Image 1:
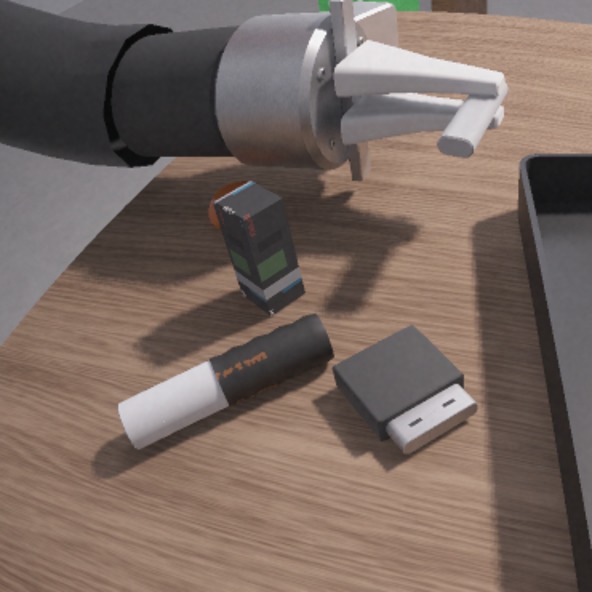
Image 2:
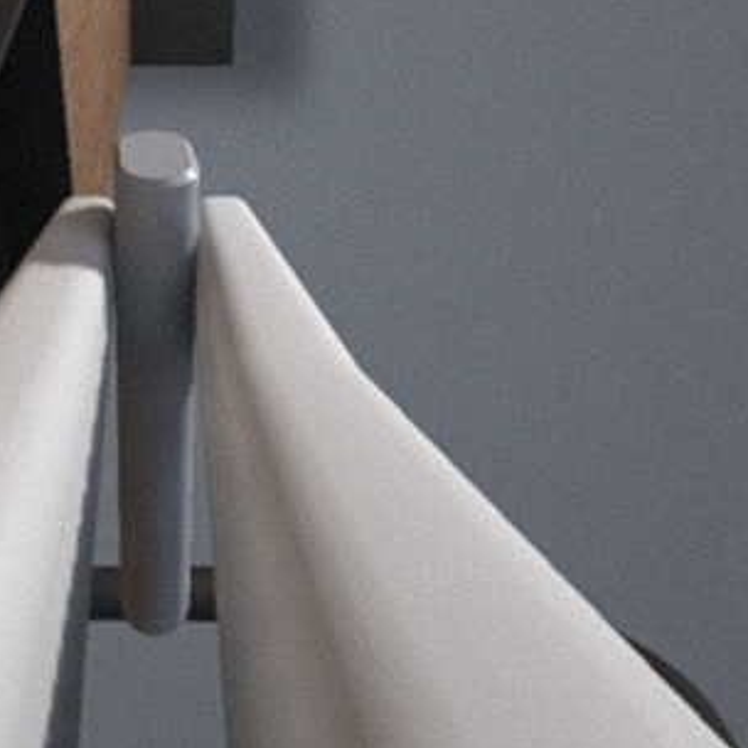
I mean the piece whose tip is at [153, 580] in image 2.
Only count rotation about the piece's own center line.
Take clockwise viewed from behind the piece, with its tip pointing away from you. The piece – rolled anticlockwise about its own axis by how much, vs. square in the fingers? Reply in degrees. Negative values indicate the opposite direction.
5

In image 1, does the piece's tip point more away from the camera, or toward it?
Toward

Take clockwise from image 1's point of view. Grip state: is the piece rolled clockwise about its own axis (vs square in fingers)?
Yes
